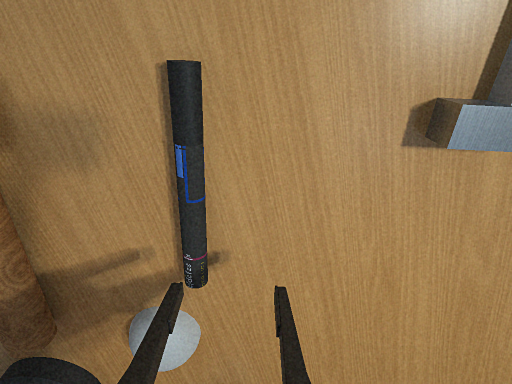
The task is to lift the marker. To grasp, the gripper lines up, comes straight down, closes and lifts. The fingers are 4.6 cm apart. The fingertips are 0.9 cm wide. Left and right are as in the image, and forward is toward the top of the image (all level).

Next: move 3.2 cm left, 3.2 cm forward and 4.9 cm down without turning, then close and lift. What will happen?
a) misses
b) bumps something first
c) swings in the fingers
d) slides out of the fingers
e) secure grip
e
